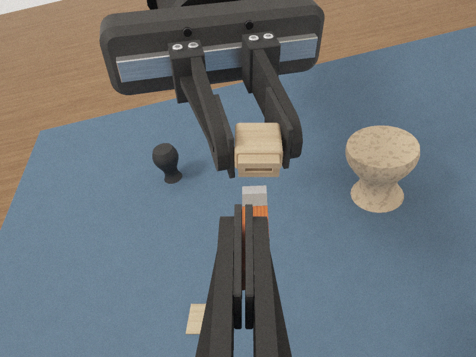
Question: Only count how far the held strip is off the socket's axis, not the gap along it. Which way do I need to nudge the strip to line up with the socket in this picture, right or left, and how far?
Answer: Right, 2.0 mm

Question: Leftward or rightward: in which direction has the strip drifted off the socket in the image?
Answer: Leftward

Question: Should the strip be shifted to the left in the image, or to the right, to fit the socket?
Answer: It should be shifted to the right.

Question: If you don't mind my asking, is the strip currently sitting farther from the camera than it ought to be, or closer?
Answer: farther
